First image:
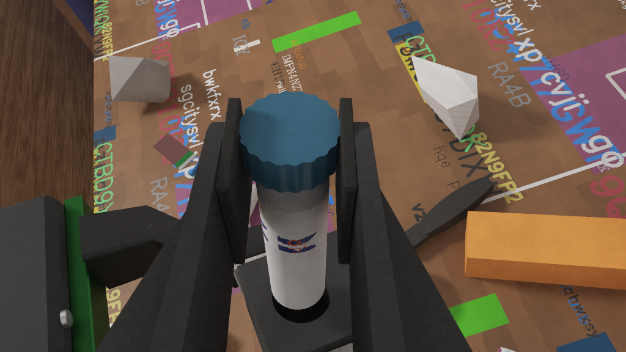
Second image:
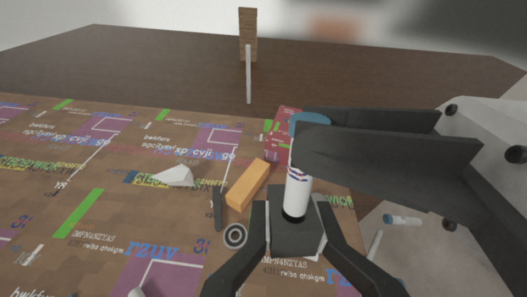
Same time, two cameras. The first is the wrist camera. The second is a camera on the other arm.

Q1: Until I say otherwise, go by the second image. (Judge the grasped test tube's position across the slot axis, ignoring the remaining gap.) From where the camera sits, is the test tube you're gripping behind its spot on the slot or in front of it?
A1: In front

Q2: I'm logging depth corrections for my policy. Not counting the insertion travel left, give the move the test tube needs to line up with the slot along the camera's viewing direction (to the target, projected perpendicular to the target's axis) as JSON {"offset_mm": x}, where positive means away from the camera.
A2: {"offset_mm": 0.8}
